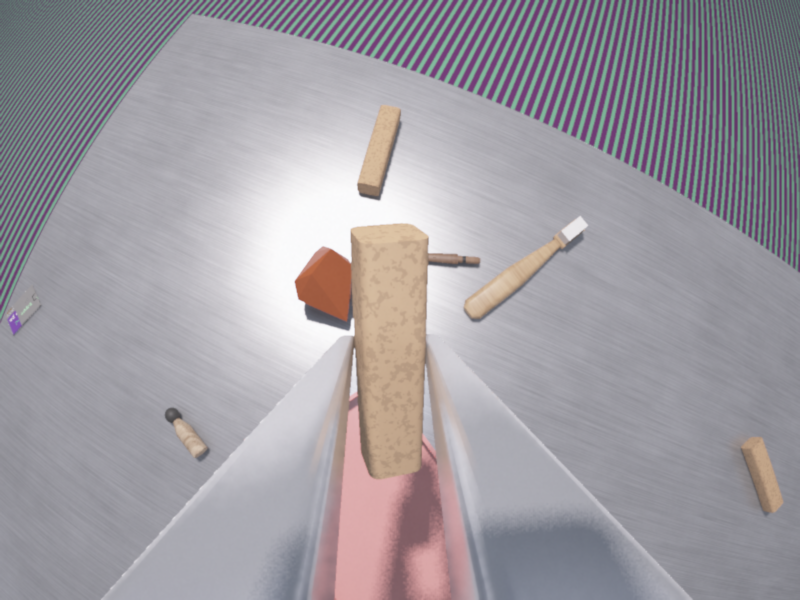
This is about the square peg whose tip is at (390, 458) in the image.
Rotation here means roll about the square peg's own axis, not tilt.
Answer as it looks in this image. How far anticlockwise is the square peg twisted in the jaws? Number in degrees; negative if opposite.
15.7
